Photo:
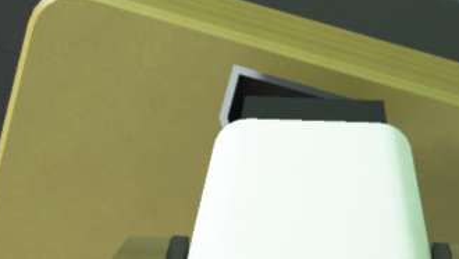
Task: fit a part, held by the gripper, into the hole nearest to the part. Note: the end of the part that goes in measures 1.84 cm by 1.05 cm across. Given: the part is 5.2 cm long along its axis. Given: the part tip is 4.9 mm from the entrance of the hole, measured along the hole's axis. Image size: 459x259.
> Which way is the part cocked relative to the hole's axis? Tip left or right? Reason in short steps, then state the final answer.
Tip at [313, 135]
30 mm back along its center line: [310, 239]
If it were straight, that would be at [285, 233]
The difference has a component of 25.7 px right
At about 9.18 px/mm, that's 25.7 / 9.18 = 2.8 mm
Its back end leans asin(2.8 / 30) = 5° that way, so its tip points left
Answer: left
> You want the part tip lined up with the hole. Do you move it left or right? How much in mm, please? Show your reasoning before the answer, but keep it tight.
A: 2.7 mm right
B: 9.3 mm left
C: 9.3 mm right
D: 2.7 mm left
Tip at [313, 135], hole at [294, 129]
Gap along the axis ≈ 4.9 mm
Pushed straight in, it lands at [316, 122]
Its miss has a component of 19.3 px right
Scale that way ≈ 7.23 px/mm
Offset = 19.3 / 7.23 = 2.7 mm
Answer: D
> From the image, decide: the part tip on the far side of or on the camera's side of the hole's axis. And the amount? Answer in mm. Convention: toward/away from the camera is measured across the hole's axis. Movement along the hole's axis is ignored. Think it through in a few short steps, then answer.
Tip at [313, 135], hole at [294, 129]
Gap along the axis ≈ 4.9 mm
Pushed straight in, it lands at [316, 122]
Its miss has a component of 13.0 px towards the camera
Scale that way ≈ 6.91 px/mm
Offset = 13.0 / 6.91 = 1.9 mm
Answer: 1.9 mm to the camera's side
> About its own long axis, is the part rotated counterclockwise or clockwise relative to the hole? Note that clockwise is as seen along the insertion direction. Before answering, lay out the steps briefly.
Across its tip, its midline runs from [244, 132] to [381, 137]
Matched to the hole, that would run from [246, 118] to [379, 151]
So it's rolled about 13° counterclockwise
Answer: counterclockwise
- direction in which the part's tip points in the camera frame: [-0.04, -0.17, 0.98]
